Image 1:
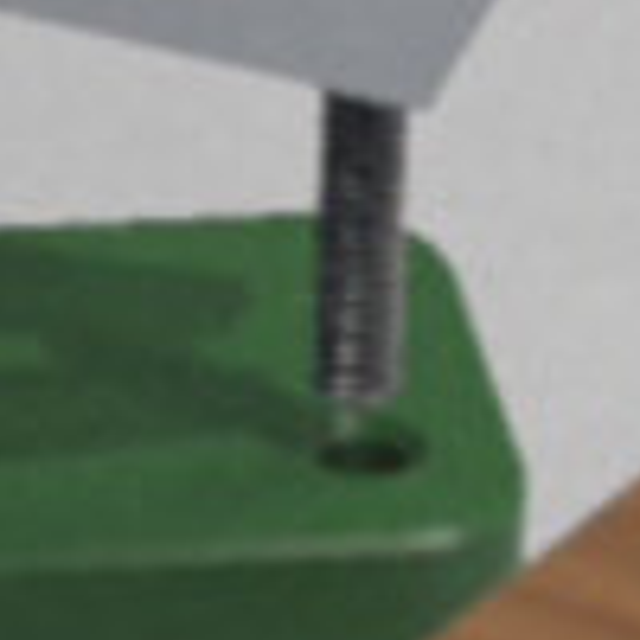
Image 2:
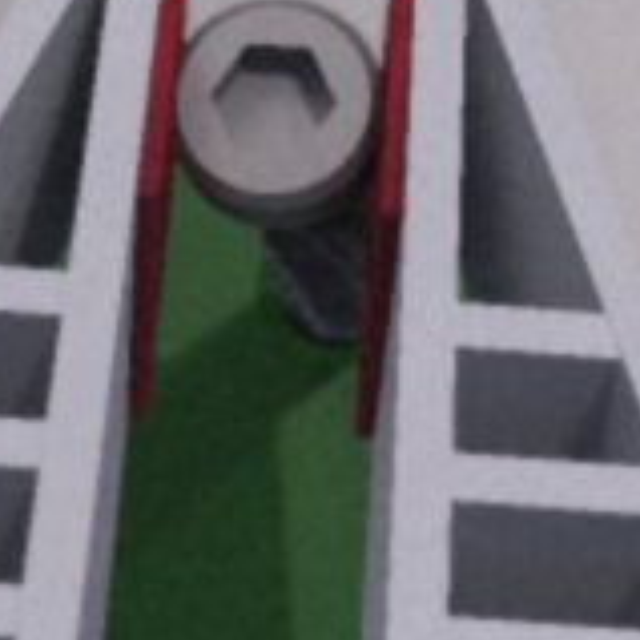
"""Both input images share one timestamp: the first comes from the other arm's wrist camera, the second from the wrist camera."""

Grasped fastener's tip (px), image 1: (354, 389)
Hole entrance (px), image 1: (363, 444)
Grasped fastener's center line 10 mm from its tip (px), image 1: (359, 243)
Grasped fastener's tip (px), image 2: (340, 285)
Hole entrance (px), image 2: (338, 286)
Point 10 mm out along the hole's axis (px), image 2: (345, 248)
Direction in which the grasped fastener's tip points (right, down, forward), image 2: [0.03, 0.30, 0.95]
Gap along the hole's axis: 4 mm
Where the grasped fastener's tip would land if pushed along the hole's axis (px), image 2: (337, 300)
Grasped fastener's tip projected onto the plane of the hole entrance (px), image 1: (351, 445)
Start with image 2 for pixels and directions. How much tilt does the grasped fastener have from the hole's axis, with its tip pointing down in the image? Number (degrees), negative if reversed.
0.9
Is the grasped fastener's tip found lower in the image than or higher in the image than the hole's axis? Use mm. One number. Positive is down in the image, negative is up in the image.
1
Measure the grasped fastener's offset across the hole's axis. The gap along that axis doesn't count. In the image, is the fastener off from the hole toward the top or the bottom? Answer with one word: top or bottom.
bottom
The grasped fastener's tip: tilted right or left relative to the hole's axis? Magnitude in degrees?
6.4 degrees right
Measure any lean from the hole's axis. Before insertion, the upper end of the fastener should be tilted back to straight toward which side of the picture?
Right
